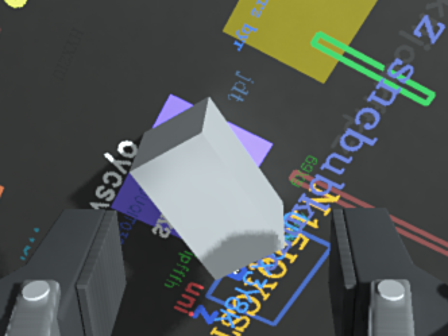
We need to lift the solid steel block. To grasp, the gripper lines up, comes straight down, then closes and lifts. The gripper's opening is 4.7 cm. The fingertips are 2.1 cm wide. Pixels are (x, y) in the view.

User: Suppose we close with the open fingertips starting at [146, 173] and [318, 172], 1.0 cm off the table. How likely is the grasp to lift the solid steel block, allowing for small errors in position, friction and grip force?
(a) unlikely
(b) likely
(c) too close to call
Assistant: c
